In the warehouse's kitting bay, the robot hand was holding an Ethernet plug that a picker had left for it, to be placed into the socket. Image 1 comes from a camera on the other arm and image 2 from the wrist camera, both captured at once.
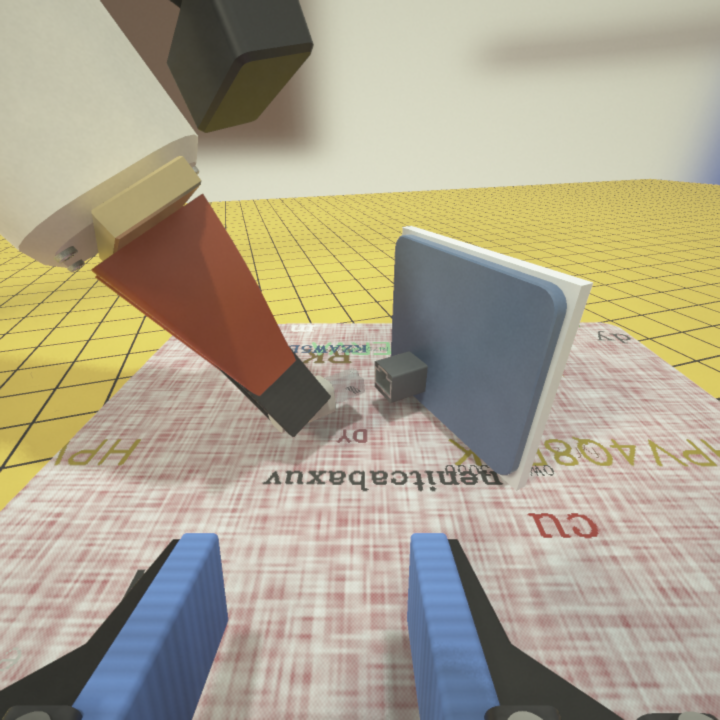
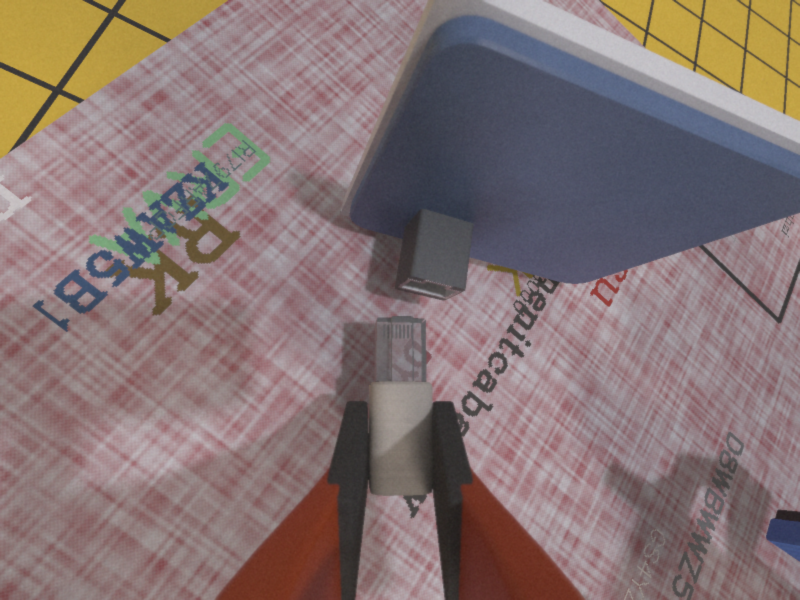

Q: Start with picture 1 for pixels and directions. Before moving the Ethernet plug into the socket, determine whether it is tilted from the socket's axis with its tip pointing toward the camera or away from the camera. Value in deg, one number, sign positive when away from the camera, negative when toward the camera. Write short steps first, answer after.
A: If it were straight, the Ethernet plug would be seen about 69° from end-on
It's seen about 61° from end-on
Its tail end leans 69 - 61 = 8° toward the camera, so its tip points away from the camera
Answer: +8
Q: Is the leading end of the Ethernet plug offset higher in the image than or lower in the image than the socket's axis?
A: Higher
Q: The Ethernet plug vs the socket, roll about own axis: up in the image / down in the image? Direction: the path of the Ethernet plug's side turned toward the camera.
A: Up
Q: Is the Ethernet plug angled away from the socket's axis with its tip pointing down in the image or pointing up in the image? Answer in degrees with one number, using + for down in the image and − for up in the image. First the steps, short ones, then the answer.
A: Tip at [356, 381]
10 mm back along its center line: [337, 388]
If it were straight, that would be at [335, 387]
The difference has a component of 1.8 px down in the image
At about 2.41 px/mm, that's 1.8 / 2.41 = 0.7 mm
Its tail end leans asin(0.7 / 10) = 4° that way, so its tip points up in the image
Answer: -4
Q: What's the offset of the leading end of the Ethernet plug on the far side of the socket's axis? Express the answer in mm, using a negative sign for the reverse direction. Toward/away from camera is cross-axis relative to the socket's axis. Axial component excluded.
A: +4.9
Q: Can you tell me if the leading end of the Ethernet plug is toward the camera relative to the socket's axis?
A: No
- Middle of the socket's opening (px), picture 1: [382, 381]
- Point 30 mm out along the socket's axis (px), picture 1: [316, 402]
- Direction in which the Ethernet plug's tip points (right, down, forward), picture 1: [0.81, -0.29, 0.51]
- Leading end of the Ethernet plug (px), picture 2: [399, 320]
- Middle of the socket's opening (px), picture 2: [428, 289]
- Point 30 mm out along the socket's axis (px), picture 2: [411, 410]
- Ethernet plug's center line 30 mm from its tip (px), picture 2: [399, 450]
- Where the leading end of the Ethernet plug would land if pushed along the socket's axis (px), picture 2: [405, 283]
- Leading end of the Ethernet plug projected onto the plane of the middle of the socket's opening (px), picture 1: [375, 375]
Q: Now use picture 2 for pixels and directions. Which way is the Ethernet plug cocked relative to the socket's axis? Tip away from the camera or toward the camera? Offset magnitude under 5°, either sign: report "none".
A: none
